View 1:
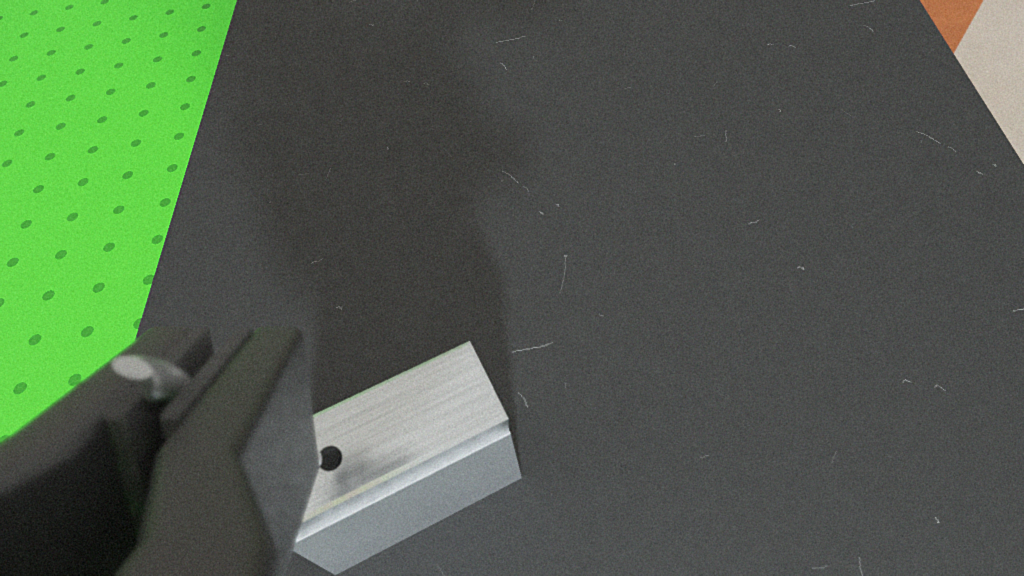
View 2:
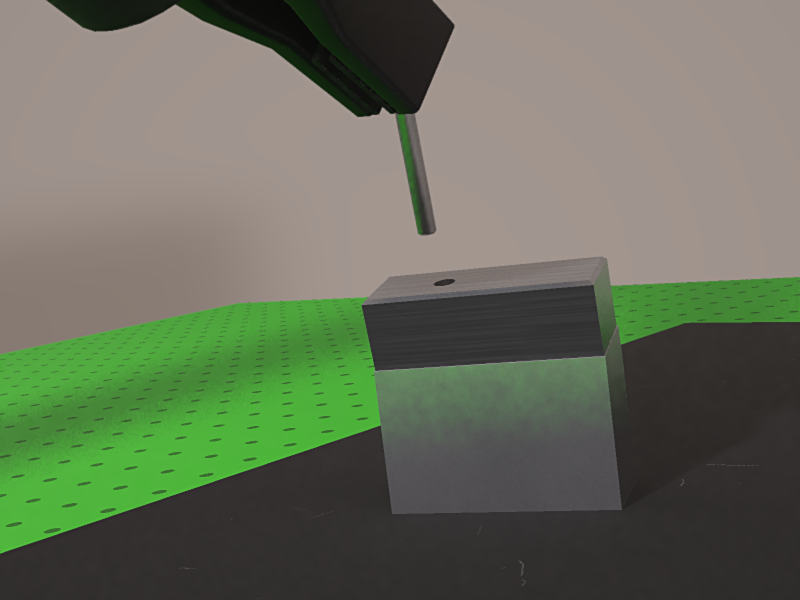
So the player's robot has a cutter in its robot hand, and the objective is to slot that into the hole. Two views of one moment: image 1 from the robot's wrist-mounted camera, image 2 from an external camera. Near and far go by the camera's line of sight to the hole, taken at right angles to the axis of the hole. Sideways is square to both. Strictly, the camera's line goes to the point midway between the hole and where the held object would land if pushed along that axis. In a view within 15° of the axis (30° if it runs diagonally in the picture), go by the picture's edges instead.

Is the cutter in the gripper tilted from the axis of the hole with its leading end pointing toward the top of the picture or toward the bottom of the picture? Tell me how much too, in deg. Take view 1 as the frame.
0 degrees
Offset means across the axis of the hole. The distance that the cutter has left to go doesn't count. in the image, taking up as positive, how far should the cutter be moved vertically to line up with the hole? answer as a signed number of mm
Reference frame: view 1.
+2.1 mm
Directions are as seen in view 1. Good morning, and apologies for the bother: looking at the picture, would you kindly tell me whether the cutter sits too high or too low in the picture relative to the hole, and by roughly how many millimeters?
Too low, by 2.1 mm
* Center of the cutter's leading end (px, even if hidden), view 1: (310, 460)
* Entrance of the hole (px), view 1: (329, 458)
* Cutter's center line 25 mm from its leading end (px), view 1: (266, 437)
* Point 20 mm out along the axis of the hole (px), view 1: (302, 442)
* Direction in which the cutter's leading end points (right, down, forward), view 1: [0.00, 0.39, 0.92]
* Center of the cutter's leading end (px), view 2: (427, 233)
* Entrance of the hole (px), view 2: (444, 282)
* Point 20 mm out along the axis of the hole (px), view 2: (429, 202)
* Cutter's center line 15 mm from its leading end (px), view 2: (415, 171)
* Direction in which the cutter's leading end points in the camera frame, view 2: [0.19, 0.94, 0.28]
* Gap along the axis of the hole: 0.0130 m
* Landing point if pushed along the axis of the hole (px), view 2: (437, 285)
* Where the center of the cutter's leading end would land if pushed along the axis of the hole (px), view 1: (327, 469)
